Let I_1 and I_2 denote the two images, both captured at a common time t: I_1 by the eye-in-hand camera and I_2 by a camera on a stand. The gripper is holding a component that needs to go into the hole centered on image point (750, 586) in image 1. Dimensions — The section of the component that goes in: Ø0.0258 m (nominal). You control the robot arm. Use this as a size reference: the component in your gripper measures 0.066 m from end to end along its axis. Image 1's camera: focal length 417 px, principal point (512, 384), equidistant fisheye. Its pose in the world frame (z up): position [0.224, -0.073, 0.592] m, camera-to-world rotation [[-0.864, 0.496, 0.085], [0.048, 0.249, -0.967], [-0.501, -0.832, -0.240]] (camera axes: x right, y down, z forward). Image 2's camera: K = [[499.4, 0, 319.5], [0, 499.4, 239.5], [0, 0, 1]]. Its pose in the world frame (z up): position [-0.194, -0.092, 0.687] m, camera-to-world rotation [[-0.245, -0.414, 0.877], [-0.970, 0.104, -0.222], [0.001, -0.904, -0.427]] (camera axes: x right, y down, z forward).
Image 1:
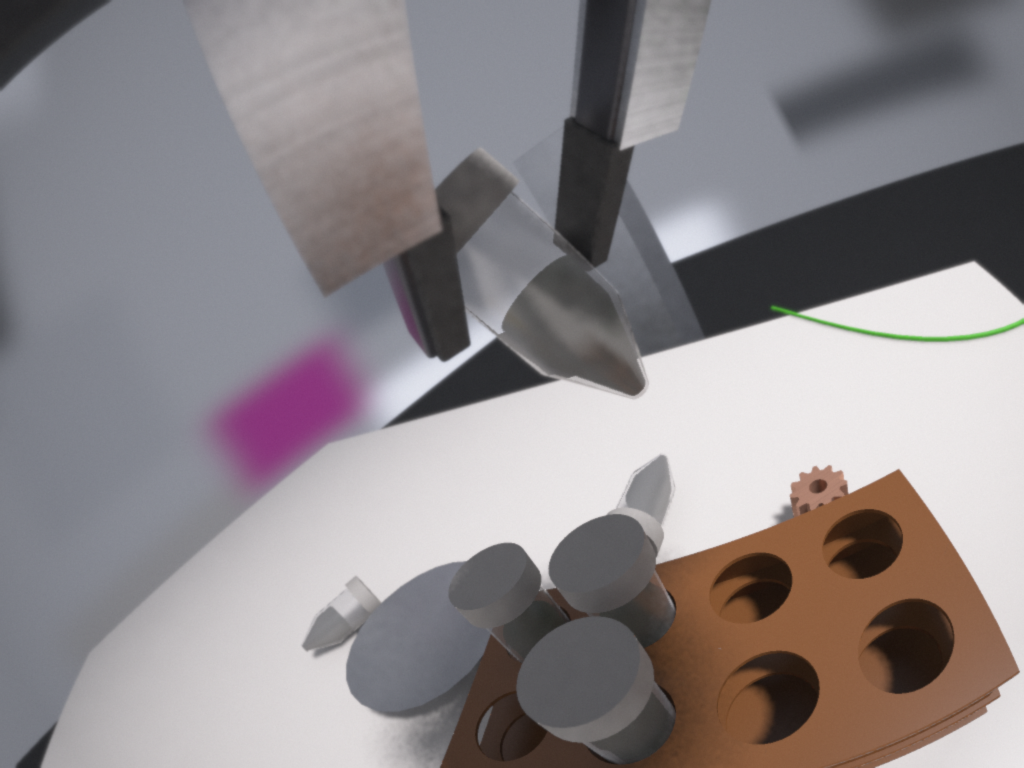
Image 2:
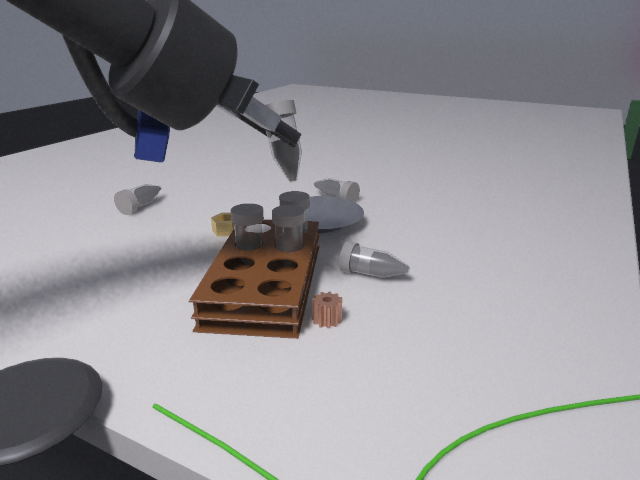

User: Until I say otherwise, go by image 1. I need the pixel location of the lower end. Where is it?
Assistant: (638, 388)
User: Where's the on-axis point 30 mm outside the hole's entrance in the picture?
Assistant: (731, 526)
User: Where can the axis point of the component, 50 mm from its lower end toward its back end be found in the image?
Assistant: (487, 250)
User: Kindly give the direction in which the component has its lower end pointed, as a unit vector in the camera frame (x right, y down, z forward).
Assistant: [0.74, 0.58, 0.34]
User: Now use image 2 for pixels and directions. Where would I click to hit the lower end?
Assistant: (293, 181)
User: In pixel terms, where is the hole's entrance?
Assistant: (282, 264)
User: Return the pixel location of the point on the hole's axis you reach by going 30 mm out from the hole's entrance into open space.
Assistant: (281, 234)
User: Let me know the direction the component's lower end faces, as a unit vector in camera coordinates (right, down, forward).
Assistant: [0.22, 0.96, 0.15]
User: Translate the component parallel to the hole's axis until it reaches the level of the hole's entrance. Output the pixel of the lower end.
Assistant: (295, 260)
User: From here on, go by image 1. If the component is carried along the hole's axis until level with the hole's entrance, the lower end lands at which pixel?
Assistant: (717, 572)
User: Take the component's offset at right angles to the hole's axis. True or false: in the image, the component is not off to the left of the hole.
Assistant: False
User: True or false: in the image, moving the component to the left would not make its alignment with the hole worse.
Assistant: False
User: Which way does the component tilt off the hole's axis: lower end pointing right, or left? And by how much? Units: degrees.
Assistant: Right, 16 degrees
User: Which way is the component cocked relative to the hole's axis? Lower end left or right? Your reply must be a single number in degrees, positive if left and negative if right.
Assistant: -16
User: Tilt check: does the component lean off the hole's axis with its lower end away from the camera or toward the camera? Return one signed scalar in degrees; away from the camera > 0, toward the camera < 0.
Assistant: +13
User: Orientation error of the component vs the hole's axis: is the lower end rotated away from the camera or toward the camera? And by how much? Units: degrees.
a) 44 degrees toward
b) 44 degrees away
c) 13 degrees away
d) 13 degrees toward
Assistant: c
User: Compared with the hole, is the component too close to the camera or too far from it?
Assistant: Too far
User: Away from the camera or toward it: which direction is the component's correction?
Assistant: Toward the camera.
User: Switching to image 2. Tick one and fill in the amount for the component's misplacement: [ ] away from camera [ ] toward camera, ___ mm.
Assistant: Away from camera, 8.3 mm
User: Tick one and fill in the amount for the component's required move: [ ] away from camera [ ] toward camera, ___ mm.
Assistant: Toward camera, 8.3 mm
